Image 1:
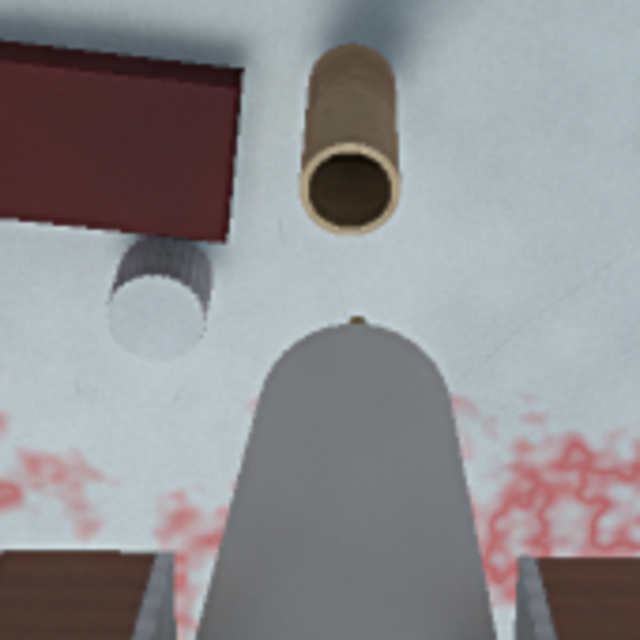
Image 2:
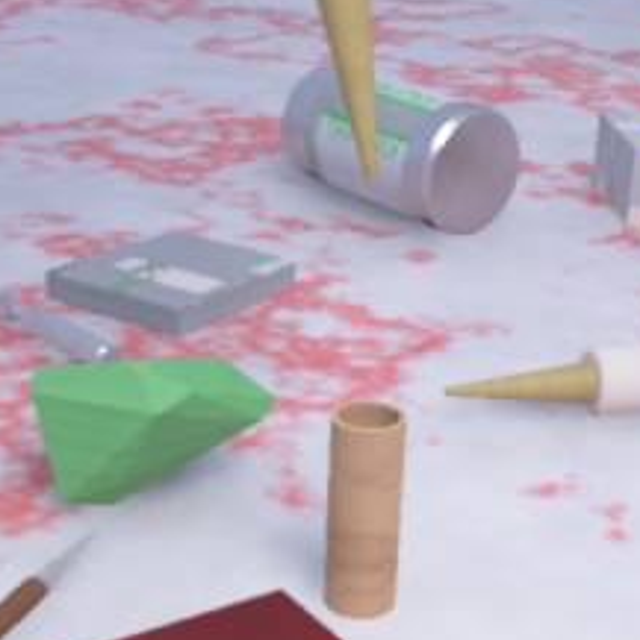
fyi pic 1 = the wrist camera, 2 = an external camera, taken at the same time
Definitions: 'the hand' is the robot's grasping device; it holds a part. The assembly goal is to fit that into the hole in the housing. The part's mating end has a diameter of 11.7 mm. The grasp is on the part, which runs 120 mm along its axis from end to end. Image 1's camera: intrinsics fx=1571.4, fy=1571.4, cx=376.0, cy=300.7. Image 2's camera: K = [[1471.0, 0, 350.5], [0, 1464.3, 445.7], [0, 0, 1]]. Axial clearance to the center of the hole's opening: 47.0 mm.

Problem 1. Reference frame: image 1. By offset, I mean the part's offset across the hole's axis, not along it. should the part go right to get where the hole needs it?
no
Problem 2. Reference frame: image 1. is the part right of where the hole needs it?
yes
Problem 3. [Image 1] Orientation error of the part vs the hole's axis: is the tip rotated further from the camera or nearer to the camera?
further
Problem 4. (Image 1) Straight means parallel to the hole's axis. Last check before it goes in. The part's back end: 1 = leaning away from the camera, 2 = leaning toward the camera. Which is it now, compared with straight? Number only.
2
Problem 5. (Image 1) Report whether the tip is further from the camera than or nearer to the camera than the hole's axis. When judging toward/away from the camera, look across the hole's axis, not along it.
nearer
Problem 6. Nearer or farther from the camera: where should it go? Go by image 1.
farther
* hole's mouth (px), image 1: (349, 190)
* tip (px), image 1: (357, 324)
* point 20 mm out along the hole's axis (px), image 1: (348, 251)
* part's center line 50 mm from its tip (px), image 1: (354, 443)
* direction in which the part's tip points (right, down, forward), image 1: [0.00, -0.20, 0.98]
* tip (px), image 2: (372, 178)
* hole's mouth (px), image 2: (368, 415)
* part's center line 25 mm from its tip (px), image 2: (350, 42)
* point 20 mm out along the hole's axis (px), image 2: (373, 321)
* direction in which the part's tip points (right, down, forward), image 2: [0.16, 0.96, 0.22]
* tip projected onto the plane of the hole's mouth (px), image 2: (361, 407)
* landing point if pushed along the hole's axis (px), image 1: (359, 167)
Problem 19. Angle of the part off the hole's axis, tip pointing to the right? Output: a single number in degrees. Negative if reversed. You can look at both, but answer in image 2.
12
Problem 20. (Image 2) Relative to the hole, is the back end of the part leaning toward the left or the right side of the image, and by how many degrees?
Toward the left side, 12 degrees
